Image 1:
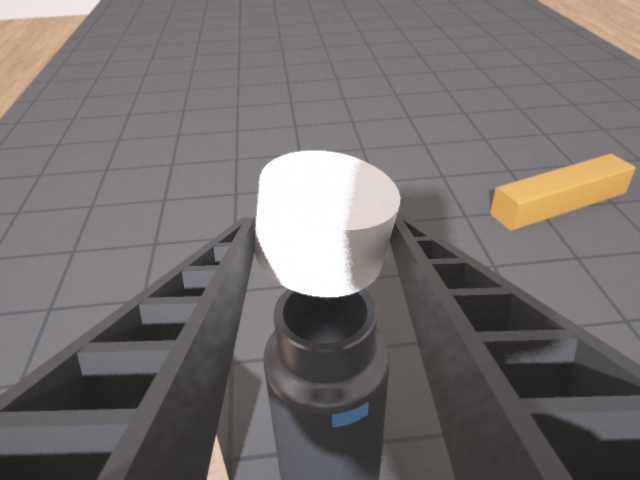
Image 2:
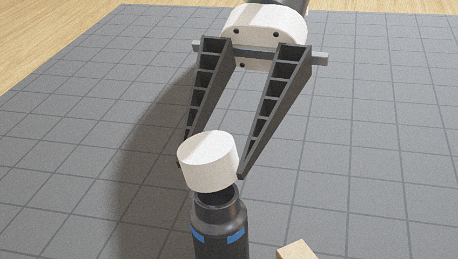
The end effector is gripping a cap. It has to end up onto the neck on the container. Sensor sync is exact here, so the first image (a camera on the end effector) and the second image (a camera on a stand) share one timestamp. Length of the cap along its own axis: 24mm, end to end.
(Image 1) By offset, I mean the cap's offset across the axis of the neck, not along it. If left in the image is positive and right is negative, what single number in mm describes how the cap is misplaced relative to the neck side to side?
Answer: +1.4 mm

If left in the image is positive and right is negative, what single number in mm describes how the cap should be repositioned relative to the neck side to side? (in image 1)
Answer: -1.4 mm

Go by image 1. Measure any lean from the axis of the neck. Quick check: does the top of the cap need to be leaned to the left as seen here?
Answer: Yes.

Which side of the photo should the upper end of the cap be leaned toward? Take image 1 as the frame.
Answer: The left.

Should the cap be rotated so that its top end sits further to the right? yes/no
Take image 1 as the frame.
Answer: no

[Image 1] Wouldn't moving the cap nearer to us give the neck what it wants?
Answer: Yes

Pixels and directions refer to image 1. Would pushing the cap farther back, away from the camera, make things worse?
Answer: Yes
